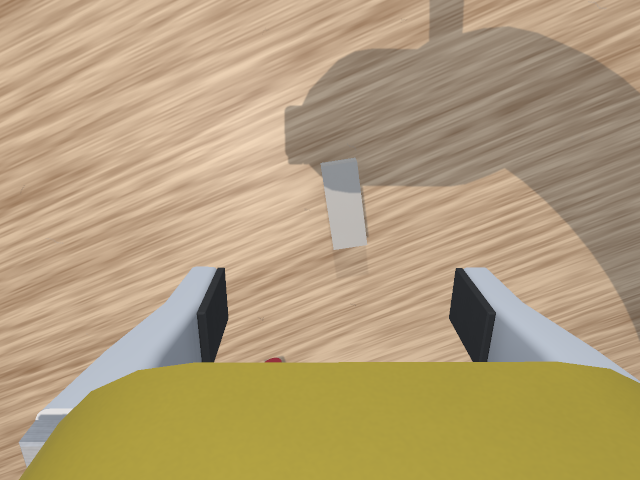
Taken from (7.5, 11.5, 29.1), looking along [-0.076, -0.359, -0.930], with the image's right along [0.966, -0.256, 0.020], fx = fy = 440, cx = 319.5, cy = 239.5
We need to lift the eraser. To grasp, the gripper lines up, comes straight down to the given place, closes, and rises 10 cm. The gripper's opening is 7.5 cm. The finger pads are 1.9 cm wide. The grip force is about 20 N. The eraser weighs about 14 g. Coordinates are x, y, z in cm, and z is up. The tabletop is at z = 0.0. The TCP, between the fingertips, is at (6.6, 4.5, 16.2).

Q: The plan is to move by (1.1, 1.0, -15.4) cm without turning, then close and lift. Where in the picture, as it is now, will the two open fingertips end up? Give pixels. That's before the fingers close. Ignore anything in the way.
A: (280, 161) and (396, 162)

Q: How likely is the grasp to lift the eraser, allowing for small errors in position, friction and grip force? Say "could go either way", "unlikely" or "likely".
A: likely

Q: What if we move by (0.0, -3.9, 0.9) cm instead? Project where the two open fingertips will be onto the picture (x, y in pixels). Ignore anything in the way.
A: (260, 402) and (475, 401)

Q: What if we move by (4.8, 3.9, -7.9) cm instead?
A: (328, 112) and (490, 114)

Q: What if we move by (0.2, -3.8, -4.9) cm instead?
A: (277, 311) and (437, 311)

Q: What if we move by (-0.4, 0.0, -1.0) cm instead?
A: (222, 281) and (432, 281)

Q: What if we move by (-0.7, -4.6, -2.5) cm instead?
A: (257, 361) and (433, 361)

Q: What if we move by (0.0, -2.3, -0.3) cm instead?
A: (250, 344) and (458, 344)

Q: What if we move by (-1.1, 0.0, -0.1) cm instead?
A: (196, 299) and (419, 299)
